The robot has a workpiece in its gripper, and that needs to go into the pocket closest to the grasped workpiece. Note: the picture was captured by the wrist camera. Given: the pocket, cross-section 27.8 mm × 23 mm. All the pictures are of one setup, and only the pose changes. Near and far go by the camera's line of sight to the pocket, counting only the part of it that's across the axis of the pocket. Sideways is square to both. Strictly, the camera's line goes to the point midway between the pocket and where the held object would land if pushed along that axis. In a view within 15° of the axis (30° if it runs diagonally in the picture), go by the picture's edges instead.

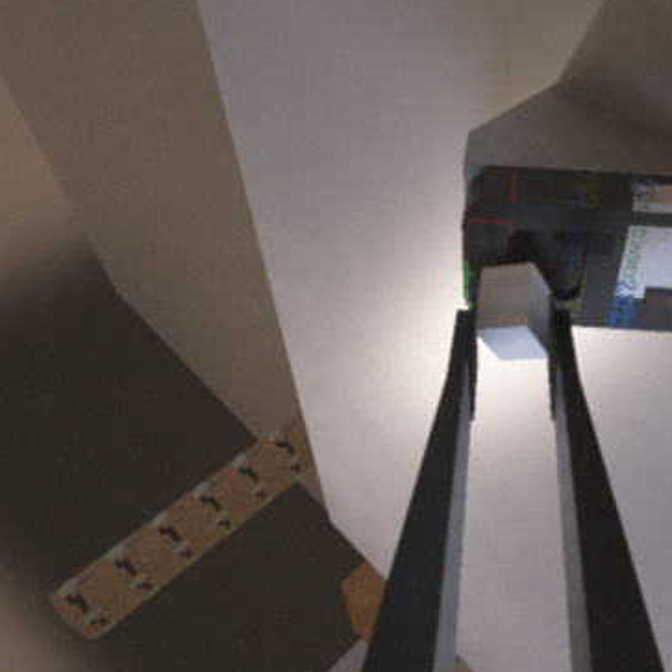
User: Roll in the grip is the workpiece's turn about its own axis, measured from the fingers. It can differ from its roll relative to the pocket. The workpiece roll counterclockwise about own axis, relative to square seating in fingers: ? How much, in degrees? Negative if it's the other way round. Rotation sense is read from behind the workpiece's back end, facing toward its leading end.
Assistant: 20
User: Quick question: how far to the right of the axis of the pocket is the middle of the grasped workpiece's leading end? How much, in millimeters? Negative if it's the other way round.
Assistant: -7.5
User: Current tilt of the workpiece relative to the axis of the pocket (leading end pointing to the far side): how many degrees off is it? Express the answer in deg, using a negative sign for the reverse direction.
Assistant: -15
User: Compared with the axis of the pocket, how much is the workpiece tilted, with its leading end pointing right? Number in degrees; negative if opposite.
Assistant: 3
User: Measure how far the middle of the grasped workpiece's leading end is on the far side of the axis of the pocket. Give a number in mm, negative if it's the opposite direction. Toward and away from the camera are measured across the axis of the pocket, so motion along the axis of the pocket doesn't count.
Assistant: 3.5
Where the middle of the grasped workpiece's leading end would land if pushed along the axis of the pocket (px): (519, 275)

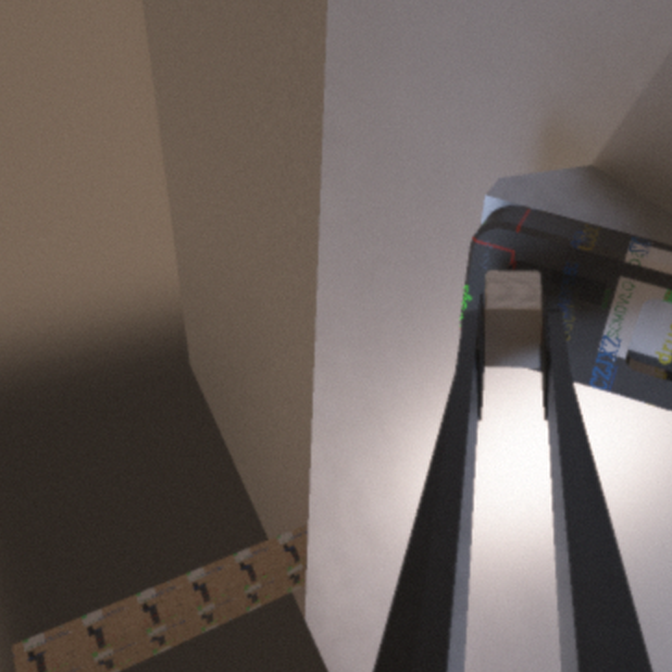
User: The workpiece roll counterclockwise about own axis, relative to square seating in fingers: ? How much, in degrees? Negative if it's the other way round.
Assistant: -1
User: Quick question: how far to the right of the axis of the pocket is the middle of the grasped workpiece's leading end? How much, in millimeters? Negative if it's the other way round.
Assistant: -7.6
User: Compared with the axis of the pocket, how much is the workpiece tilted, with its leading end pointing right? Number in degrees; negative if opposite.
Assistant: -15
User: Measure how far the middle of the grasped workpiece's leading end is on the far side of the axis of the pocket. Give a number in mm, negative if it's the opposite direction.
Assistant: -1.5
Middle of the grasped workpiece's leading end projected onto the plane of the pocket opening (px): (517, 290)

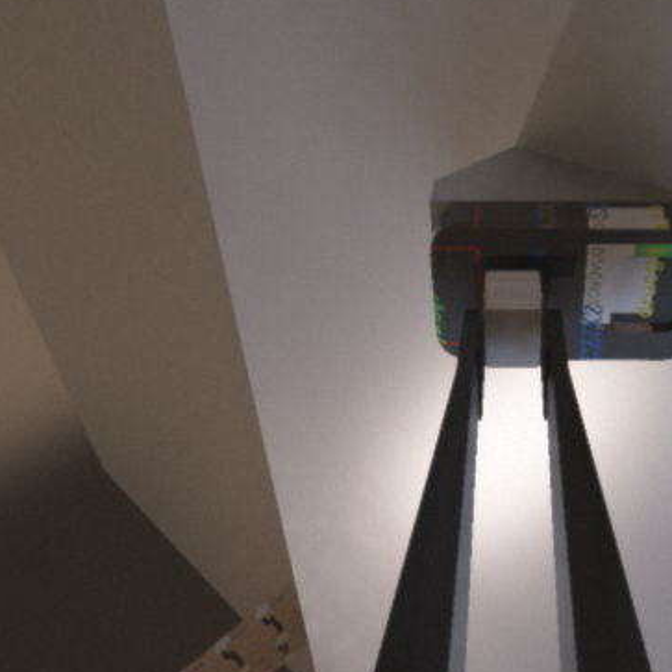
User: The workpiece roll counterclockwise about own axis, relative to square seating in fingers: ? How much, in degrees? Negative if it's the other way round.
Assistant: 0
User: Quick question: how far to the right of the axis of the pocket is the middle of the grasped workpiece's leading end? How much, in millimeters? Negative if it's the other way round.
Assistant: 0.0
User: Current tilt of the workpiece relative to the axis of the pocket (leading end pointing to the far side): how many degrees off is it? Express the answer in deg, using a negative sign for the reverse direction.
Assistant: 0
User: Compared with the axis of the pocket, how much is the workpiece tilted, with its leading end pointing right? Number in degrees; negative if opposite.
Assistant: 0
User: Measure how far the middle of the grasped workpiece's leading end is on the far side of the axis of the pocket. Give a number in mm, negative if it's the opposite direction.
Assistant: 0.0
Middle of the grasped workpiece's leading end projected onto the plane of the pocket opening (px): (512, 295)
